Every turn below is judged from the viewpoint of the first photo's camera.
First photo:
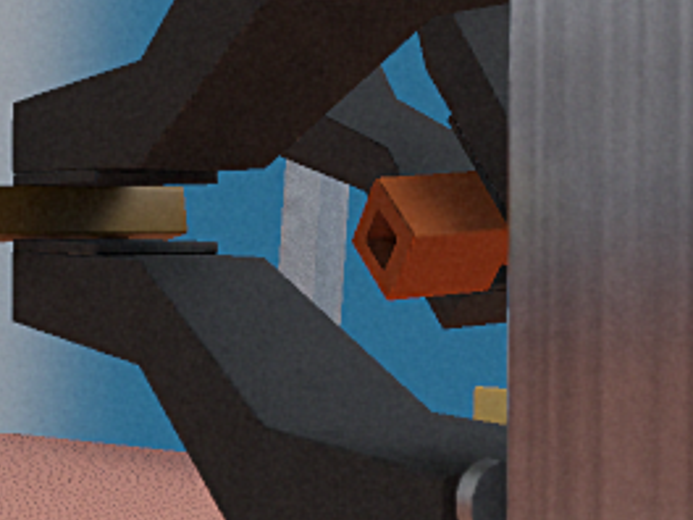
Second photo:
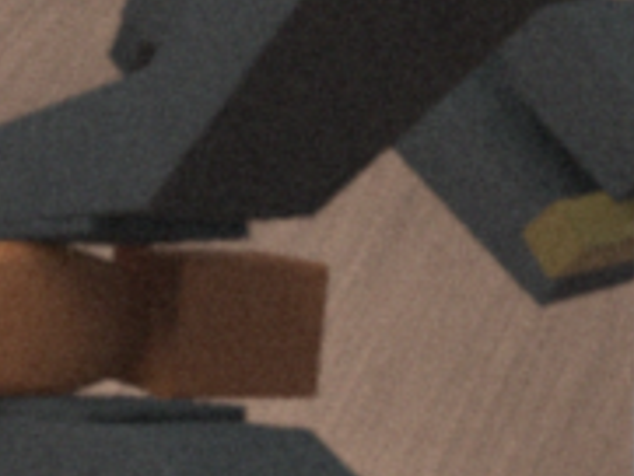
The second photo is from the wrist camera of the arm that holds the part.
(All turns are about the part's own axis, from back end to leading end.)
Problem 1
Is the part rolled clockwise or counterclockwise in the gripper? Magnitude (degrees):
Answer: counterclockwise, 7°
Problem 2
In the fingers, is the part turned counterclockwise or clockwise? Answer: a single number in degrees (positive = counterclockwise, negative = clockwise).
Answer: 7
